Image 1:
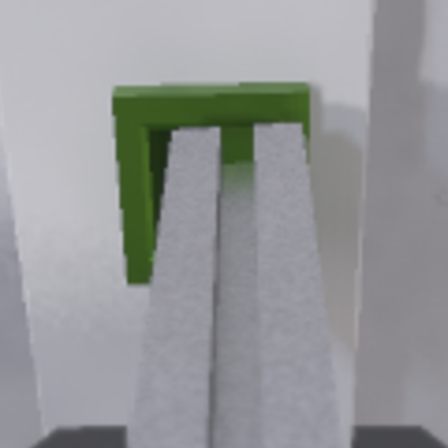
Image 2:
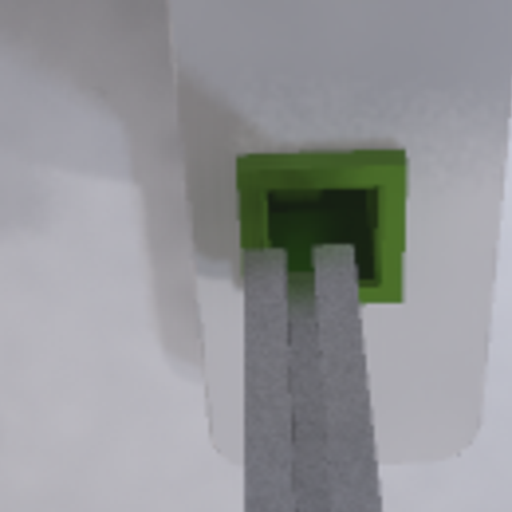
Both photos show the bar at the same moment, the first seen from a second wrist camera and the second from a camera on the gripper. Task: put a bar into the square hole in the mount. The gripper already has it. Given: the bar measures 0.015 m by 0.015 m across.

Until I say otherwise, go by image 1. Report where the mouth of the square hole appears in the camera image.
(213, 193)
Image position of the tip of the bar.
(240, 191)
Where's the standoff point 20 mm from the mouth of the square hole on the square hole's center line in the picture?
(210, 256)
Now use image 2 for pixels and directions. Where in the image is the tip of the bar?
(301, 290)
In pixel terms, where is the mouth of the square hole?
(323, 239)
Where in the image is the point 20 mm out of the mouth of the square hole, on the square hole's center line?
(330, 324)
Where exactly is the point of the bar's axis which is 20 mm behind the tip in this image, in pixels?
(306, 382)
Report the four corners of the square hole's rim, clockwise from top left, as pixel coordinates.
(266, 195), (378, 191), (376, 282), (271, 286)
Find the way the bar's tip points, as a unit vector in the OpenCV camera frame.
[-0.04, -0.67, 0.74]
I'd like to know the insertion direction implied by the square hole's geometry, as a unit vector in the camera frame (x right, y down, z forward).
[-0.04, -0.67, 0.74]
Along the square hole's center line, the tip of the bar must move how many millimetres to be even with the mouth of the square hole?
8 mm
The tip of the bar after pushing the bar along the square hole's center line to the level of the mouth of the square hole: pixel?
(299, 258)
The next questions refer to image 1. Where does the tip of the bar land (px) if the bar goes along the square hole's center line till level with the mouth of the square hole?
(240, 168)
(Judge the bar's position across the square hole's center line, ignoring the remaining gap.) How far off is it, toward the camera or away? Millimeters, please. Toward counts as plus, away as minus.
+3 mm
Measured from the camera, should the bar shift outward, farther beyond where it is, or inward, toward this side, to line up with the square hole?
Outward
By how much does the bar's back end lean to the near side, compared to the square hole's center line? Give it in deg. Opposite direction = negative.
0.0
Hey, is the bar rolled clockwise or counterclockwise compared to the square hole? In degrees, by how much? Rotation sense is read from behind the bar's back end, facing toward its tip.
2.0 deg counterclockwise
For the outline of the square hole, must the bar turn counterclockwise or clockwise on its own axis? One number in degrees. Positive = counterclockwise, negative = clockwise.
-2.0
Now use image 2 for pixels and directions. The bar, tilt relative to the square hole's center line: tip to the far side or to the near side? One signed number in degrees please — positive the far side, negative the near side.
0.0
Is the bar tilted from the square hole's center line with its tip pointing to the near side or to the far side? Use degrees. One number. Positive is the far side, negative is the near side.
0.0
